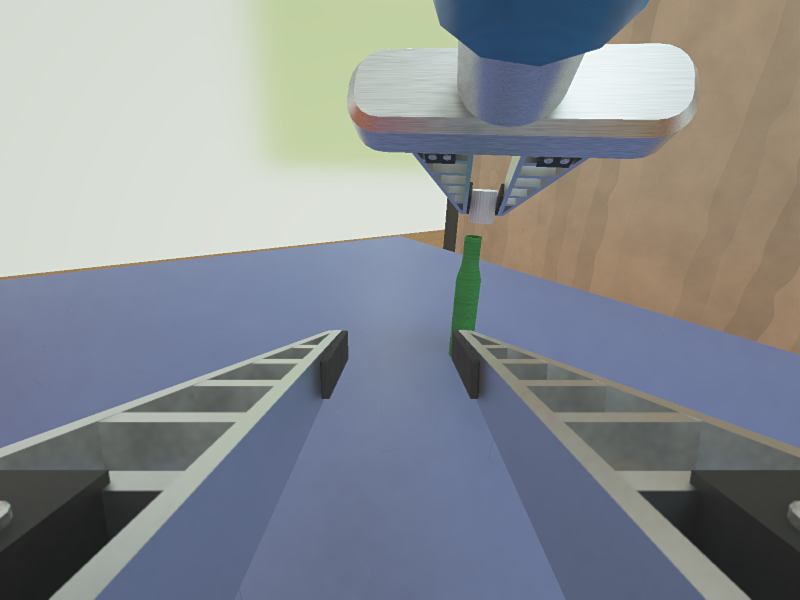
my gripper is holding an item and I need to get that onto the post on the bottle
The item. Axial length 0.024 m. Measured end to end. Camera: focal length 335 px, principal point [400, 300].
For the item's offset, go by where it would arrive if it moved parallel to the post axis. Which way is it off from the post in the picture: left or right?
Right
